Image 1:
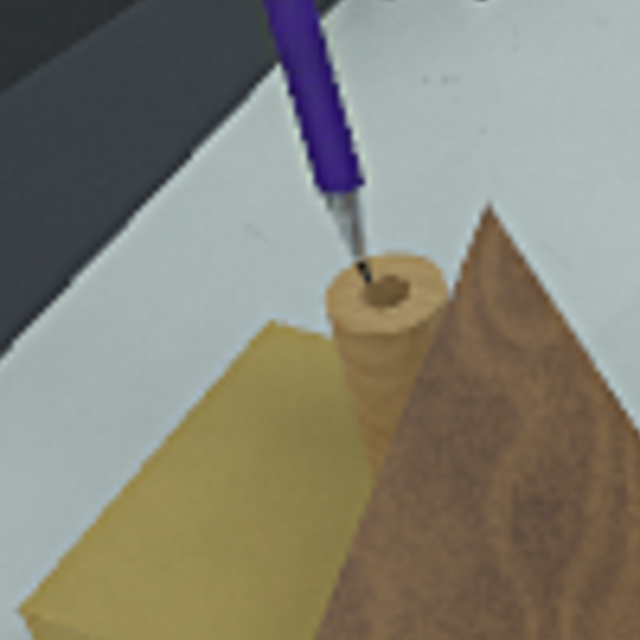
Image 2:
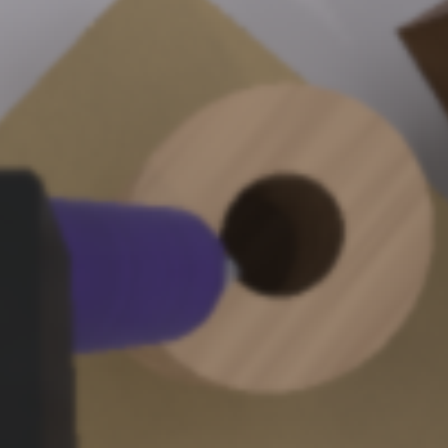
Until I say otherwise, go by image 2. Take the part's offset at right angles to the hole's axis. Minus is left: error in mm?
-2.9 mm
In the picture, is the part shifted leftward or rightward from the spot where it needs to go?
It's shifted leftward.
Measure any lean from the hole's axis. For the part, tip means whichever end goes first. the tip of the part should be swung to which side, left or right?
left
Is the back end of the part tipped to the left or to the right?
left
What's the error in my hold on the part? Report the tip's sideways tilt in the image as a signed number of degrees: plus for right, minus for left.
20.3°
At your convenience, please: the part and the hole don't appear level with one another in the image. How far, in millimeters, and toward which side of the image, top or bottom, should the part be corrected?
Toward the top, 2.5 mm
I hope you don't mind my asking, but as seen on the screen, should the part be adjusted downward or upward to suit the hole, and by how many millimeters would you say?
Upward, 2.5 mm
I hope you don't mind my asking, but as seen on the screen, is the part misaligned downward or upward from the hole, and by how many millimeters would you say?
Downward, 2.5 mm
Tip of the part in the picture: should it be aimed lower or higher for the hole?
lower
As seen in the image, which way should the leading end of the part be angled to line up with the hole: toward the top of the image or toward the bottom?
bottom
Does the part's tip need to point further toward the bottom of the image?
Yes
